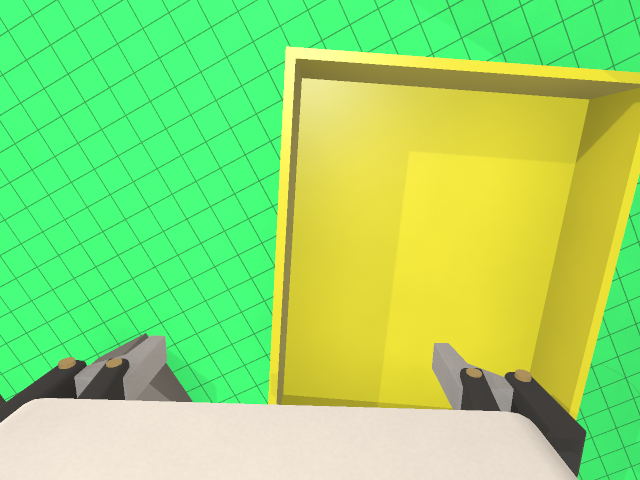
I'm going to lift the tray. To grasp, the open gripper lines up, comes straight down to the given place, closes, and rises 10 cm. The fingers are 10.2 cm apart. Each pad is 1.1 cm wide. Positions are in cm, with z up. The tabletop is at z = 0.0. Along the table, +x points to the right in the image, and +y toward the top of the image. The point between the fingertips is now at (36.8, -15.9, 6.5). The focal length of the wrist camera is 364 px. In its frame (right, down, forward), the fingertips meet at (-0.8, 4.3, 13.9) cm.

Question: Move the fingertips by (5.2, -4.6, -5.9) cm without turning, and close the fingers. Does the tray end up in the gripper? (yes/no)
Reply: no
